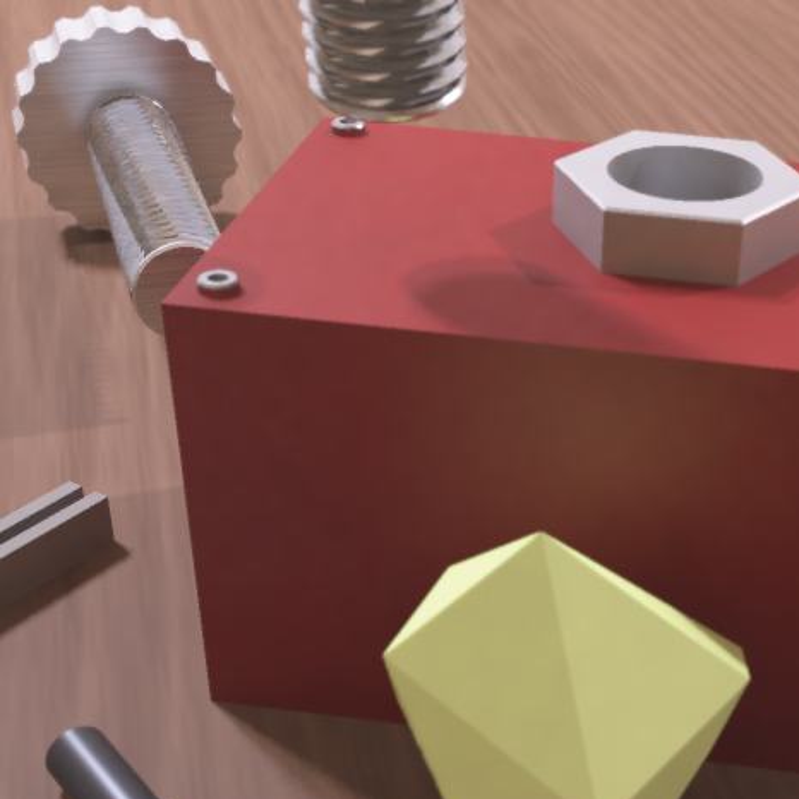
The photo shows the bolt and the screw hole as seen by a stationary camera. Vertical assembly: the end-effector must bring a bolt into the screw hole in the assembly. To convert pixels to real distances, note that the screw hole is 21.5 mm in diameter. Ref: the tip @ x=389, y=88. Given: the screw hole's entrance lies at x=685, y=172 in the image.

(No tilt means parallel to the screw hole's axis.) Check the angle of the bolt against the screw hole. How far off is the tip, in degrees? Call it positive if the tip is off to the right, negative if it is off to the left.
+2°
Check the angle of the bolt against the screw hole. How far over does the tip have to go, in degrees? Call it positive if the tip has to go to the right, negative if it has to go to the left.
-2°
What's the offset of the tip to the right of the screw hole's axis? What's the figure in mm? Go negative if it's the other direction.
-38.9
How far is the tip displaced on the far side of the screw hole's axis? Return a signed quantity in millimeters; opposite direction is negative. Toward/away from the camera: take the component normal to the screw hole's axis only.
-9.6
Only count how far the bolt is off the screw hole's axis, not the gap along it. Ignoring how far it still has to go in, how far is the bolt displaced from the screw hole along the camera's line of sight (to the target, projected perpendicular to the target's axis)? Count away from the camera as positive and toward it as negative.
-9.6 mm
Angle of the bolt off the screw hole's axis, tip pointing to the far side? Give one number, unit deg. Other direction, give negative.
9
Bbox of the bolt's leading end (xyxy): [317, 55, 461, 123]
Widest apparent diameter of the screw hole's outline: 157 px
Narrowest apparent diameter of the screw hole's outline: 55 px
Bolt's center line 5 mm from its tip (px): x=386, y=50
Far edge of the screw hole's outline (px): x=680, y=145
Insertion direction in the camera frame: [-0.05, 0.81, 0.58]
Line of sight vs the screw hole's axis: 70 deg
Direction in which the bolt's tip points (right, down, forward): [-0.02, 0.71, 0.71]
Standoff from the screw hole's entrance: 12.7 mm
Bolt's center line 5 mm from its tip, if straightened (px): x=388, y=47
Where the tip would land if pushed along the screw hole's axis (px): x=392, y=186
